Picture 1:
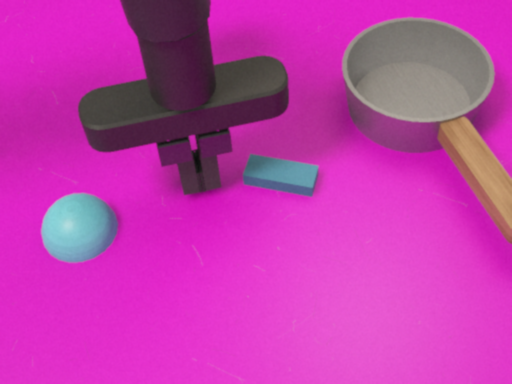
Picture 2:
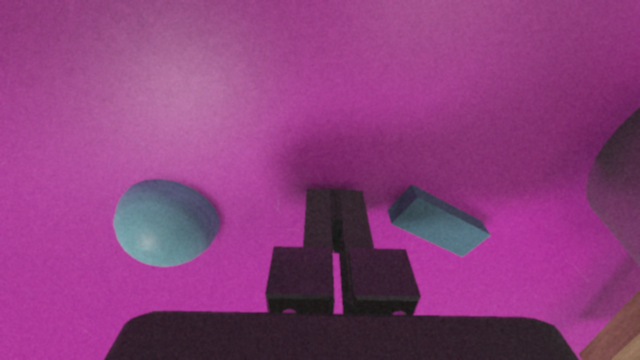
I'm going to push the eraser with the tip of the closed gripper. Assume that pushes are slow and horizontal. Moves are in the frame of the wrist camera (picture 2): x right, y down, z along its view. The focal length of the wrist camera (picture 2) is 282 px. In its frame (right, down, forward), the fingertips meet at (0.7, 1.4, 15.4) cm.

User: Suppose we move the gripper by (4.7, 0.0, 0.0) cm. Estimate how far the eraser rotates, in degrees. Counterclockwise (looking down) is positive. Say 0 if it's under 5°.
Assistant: -9

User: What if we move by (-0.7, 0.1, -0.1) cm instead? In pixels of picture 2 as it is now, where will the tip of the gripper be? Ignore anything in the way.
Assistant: (319, 207)

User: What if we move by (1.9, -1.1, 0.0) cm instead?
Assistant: (368, 185)

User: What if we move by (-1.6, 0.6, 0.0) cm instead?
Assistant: (303, 216)

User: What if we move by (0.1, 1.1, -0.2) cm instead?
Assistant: (334, 225)

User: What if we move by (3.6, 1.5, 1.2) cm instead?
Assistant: (393, 229)
